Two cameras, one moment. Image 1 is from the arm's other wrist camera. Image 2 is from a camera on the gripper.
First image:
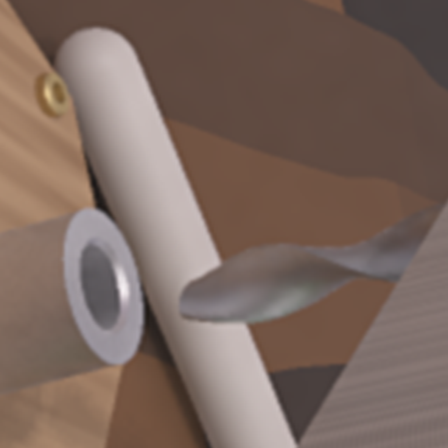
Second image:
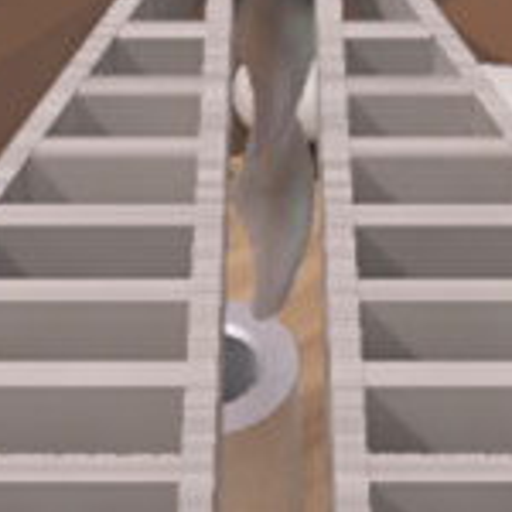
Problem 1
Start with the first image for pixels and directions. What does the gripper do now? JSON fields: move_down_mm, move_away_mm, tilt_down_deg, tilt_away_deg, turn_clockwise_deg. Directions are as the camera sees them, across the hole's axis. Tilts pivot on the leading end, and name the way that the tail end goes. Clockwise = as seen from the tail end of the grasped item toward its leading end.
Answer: {"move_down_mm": -4.0, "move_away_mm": -5.9, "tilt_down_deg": -2, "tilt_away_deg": -1, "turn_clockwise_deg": 0}
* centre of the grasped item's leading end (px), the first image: [191, 299]
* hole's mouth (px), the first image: [104, 285]
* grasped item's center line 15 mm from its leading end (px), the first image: [314, 271]
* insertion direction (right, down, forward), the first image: [-0.95, 0.27, 0.14]
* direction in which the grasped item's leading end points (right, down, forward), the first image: [-0.96, 0.24, 0.13]
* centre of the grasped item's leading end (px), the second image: [272, 291]
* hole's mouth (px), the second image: [211, 363]
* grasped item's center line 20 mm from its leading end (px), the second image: [272, 139]
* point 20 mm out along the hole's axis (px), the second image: [200, 216]
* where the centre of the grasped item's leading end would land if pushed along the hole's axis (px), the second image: [275, 341]
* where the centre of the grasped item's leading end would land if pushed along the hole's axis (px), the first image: [135, 314]
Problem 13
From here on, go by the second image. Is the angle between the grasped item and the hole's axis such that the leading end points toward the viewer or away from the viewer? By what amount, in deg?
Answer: 0.2° away
